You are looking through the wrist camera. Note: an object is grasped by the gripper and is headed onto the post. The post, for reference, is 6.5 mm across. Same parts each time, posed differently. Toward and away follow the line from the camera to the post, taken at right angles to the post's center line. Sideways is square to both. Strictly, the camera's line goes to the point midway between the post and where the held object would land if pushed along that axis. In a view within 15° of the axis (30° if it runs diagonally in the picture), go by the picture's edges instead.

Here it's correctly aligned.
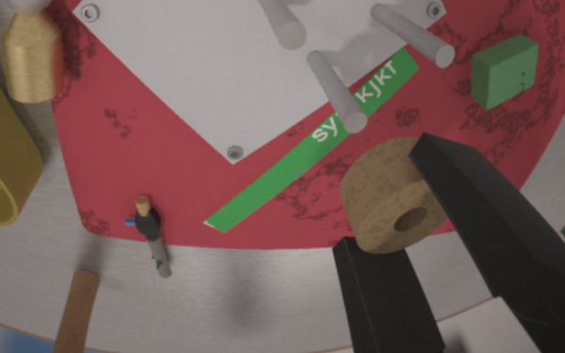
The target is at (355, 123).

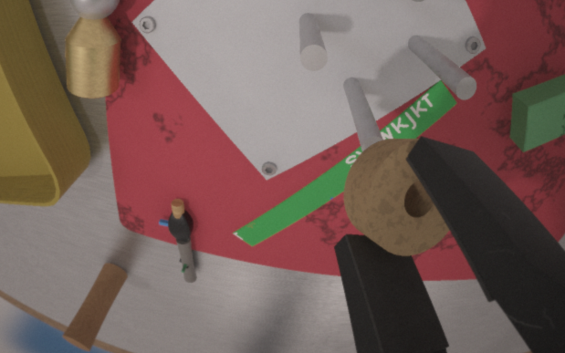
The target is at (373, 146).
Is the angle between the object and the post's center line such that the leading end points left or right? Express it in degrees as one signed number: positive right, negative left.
-24
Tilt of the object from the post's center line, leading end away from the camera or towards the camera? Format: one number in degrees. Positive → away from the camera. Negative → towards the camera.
24
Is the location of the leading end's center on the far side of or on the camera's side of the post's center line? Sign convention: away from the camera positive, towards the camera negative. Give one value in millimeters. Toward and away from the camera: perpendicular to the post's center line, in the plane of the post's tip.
-2.3

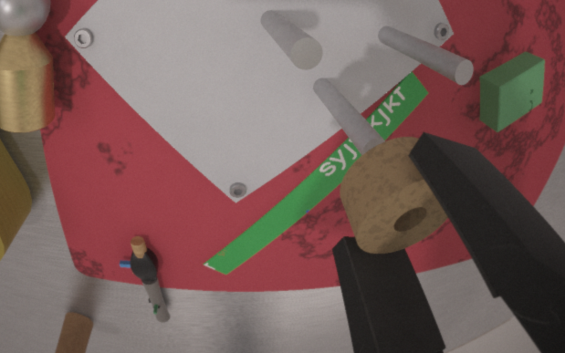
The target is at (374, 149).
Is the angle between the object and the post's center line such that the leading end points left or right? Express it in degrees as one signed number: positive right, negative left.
6
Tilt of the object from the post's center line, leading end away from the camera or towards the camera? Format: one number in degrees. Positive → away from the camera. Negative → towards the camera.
-5

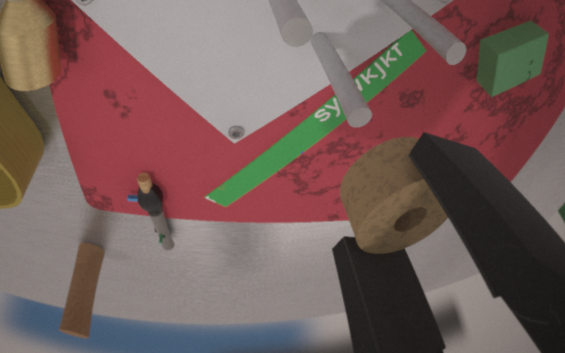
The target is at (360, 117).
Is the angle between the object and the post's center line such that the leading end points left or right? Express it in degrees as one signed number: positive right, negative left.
-4
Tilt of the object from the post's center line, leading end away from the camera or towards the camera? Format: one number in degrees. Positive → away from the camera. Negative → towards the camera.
6
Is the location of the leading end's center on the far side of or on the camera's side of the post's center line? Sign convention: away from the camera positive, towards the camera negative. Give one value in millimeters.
0.0

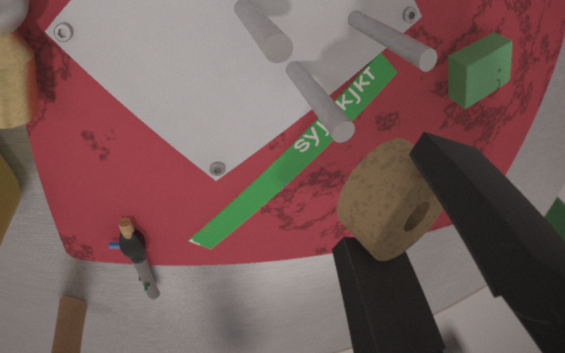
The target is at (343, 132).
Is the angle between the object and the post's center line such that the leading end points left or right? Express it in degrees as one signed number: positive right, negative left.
-12
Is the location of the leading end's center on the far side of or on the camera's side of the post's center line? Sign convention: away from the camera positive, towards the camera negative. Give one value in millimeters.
-1.2

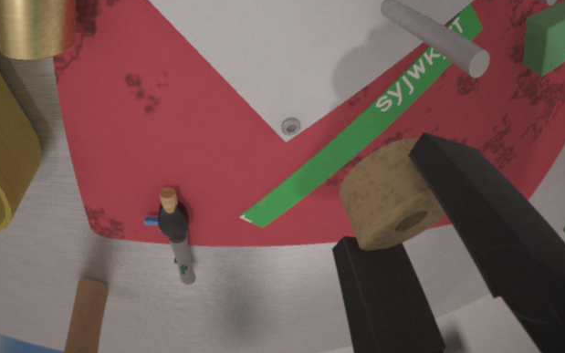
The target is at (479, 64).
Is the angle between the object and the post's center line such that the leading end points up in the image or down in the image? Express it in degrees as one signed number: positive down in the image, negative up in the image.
-4
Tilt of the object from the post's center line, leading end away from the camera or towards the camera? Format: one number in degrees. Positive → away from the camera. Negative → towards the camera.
-8
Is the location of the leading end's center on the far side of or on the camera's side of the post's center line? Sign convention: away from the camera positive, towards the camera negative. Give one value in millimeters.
-3.5

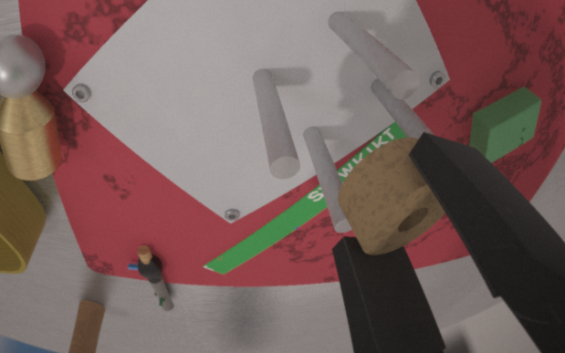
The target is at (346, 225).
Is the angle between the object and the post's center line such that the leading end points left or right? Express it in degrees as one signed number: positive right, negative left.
-7
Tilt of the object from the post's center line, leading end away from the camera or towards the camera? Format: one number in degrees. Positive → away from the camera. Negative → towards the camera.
-7
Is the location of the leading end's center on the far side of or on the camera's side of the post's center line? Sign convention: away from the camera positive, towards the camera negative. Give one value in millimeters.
-20.2

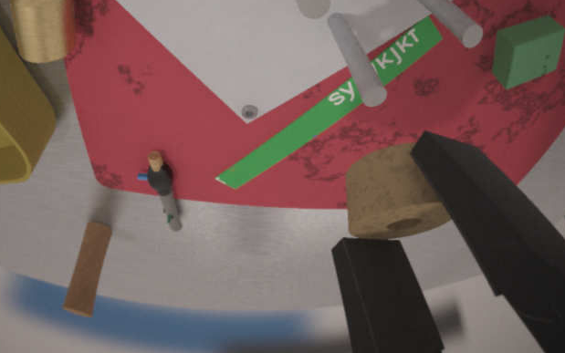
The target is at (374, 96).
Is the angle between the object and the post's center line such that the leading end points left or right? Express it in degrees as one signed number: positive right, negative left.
10
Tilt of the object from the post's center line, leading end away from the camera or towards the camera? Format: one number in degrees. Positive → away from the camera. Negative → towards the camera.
-7
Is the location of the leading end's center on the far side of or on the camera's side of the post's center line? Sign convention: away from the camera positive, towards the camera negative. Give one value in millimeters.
1.0
